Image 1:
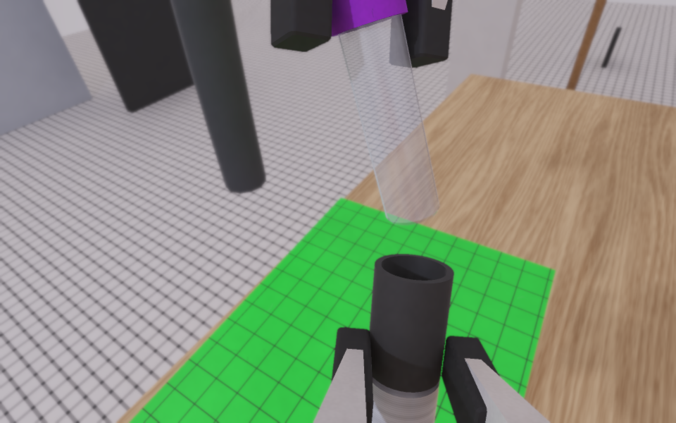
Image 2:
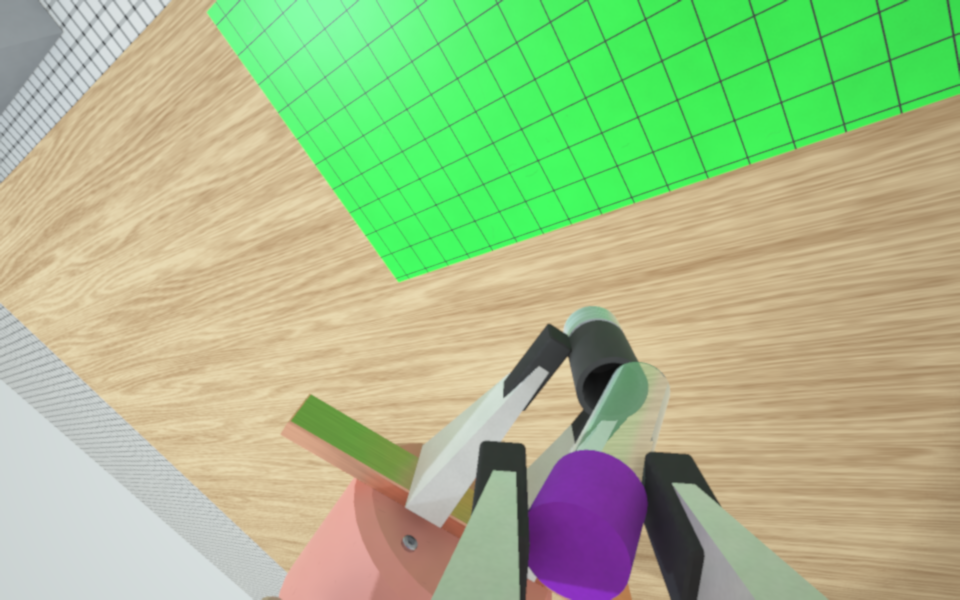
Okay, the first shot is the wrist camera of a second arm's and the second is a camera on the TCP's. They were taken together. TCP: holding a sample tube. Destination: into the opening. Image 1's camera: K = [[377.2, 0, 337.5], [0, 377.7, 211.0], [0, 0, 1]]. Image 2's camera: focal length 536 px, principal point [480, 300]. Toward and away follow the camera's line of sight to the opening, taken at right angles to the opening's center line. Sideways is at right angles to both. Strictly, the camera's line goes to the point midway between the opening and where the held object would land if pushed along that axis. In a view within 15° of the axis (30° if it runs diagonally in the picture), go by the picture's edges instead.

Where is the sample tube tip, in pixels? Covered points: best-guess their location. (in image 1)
[413, 213]
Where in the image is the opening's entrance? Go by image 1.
[413, 267]
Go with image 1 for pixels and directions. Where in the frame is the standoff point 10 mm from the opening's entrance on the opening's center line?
[418, 225]
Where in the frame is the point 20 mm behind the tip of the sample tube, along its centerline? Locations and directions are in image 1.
[394, 134]
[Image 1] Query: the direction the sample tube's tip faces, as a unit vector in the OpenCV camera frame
[0.28, 0.88, 0.37]
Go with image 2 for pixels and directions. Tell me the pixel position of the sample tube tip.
[640, 387]
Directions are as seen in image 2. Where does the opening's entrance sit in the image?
[612, 389]
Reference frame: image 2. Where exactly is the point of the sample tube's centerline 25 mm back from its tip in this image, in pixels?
[618, 439]
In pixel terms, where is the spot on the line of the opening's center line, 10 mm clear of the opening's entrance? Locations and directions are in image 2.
[619, 409]
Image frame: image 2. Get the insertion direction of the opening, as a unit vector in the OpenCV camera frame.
[0.06, -0.31, 0.95]
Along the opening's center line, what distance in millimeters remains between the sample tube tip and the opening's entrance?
10.9 mm
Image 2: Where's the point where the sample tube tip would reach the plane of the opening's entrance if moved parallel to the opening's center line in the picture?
[631, 366]
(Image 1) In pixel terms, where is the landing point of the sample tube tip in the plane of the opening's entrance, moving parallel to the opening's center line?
[408, 255]
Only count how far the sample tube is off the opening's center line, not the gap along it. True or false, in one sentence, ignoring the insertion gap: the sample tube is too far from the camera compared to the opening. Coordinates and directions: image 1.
True, it is too far from the camera.
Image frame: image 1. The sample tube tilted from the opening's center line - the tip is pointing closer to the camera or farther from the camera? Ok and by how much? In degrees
14° farther
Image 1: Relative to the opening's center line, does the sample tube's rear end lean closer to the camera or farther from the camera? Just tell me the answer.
closer
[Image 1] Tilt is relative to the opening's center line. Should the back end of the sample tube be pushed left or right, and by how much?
Right, 17°
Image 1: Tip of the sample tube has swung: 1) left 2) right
2
